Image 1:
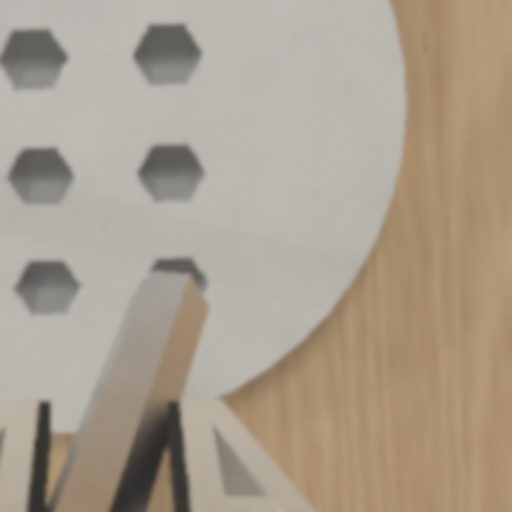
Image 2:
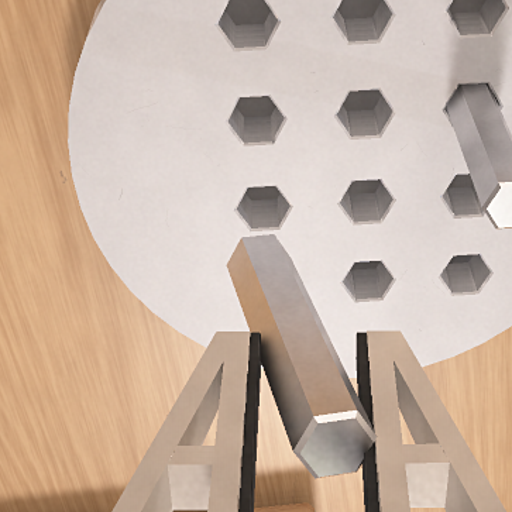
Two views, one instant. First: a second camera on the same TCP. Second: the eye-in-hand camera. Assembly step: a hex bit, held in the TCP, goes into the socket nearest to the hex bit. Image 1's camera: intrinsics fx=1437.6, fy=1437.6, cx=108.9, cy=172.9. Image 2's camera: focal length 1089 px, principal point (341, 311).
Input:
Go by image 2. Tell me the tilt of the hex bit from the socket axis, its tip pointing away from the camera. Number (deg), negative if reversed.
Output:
7
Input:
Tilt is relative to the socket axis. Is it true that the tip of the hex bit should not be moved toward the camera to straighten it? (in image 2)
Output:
No
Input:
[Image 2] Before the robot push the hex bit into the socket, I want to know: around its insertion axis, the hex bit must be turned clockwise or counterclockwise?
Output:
Counterclockwise
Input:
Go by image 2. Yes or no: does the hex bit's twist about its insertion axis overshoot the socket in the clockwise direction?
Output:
Yes
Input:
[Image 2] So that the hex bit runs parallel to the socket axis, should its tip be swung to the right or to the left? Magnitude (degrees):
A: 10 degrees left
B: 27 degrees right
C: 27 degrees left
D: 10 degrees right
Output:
D
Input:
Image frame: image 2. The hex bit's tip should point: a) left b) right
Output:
b
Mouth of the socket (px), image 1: (171, 174)
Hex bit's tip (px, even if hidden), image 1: (170, 300)
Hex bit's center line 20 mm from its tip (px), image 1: (135, 398)
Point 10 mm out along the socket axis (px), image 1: (171, 197)
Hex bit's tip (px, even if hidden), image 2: (258, 259)
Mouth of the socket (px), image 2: (256, 120)
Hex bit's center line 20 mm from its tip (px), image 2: (286, 328)
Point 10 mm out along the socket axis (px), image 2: (256, 146)
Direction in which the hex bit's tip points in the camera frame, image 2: [-0.24, -0.46, 0.85]
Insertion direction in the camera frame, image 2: [-0.07, -0.57, 0.82]
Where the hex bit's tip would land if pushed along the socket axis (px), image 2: (255, 121)
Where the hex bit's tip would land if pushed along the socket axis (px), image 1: (172, 172)
